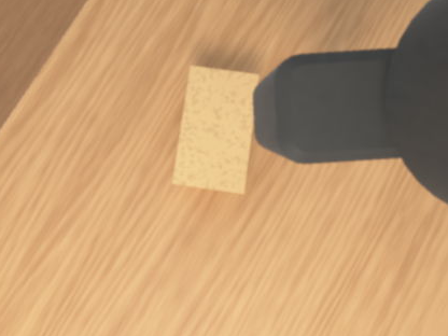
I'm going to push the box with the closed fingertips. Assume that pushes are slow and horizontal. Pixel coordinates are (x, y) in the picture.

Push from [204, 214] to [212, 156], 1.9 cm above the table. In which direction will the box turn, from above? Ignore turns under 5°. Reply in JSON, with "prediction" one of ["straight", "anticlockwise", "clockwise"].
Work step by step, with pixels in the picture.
In the picture, it goes mostly up.
The center of mass is at [216, 130].
The push's line passes through the center of mass.
Pushing up, through the center of mass, slides it with almost no turn.
Answer: {"prediction": "straight"}
